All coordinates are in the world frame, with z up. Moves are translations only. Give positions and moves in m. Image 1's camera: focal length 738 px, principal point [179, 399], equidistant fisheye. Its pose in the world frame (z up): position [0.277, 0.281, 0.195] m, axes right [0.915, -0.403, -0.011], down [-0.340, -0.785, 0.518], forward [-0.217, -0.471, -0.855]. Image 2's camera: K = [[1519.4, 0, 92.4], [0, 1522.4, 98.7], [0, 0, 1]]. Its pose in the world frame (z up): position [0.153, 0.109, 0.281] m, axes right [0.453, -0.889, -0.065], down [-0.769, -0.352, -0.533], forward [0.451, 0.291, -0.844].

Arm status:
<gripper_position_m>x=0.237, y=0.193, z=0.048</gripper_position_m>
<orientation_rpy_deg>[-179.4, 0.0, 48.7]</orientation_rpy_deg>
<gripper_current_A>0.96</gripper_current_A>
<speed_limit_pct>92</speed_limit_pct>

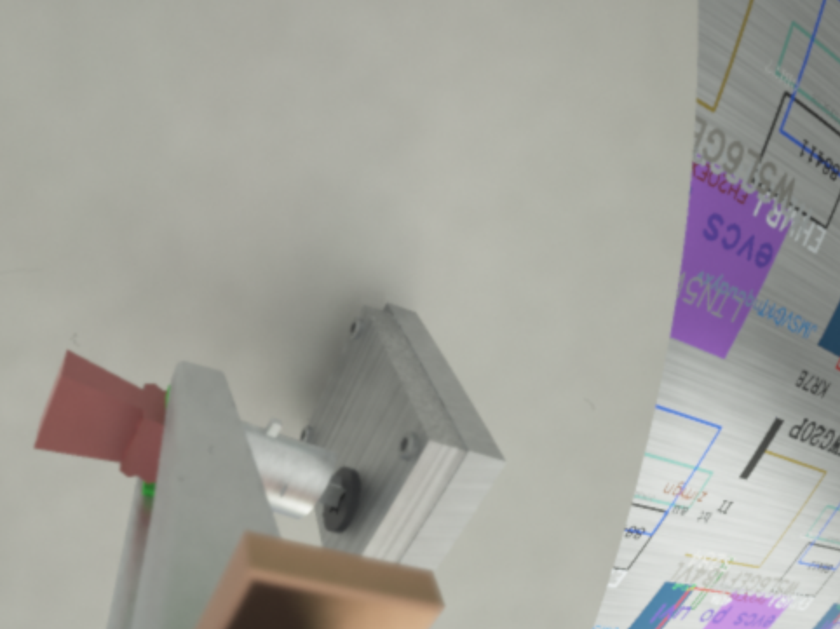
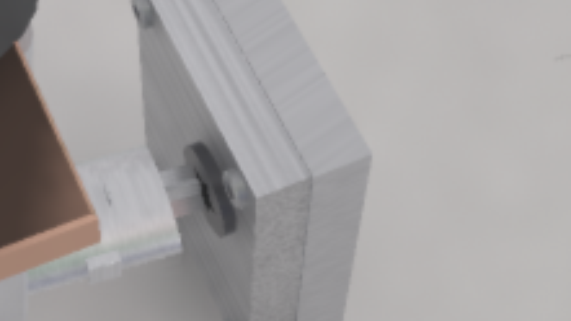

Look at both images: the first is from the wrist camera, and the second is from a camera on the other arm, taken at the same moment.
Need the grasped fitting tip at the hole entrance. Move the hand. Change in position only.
x=0.000, y=-0.001, z=0.000
